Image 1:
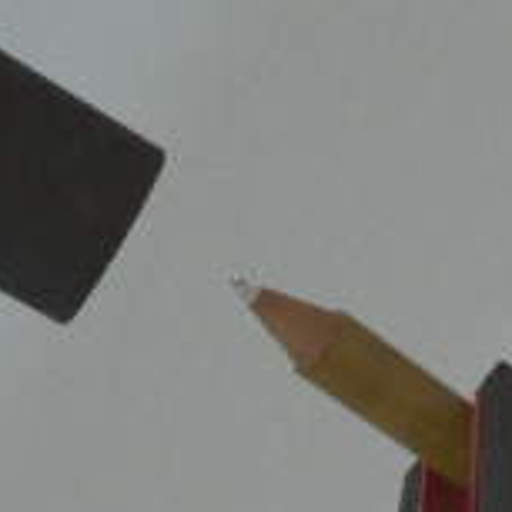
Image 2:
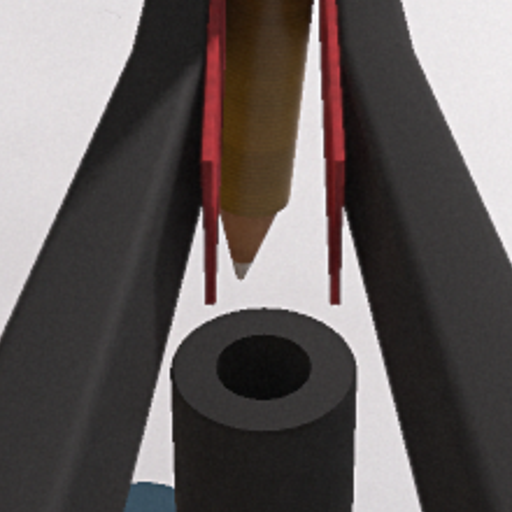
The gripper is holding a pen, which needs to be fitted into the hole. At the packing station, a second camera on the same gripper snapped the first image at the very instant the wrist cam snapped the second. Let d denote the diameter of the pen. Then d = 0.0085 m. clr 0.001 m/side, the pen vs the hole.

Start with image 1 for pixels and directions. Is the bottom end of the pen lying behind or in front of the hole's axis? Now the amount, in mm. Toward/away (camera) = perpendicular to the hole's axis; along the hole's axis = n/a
1 mm in front
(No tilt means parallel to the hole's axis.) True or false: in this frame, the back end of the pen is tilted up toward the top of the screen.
False
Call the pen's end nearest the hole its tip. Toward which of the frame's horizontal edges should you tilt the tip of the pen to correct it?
Toward the bottom edge
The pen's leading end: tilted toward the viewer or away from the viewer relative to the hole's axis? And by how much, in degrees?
2 degrees toward
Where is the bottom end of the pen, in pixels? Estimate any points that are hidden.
(232, 280)
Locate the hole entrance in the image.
(116, 239)
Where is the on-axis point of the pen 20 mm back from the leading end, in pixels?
(383, 387)
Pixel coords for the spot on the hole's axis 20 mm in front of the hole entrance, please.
(286, 339)
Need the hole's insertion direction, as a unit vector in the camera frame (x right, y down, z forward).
[-0.81, -0.47, -0.36]
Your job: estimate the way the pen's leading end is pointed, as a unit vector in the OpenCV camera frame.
[-0.75, -0.53, -0.40]
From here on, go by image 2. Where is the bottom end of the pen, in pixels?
(240, 277)
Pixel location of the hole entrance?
(263, 366)
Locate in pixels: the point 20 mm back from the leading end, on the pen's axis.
(256, 121)
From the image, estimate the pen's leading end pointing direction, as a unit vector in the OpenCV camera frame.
[-0.09, 0.87, 0.49]
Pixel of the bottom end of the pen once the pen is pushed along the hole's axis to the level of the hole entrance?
(241, 362)
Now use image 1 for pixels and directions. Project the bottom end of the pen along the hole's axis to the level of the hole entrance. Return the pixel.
(128, 218)
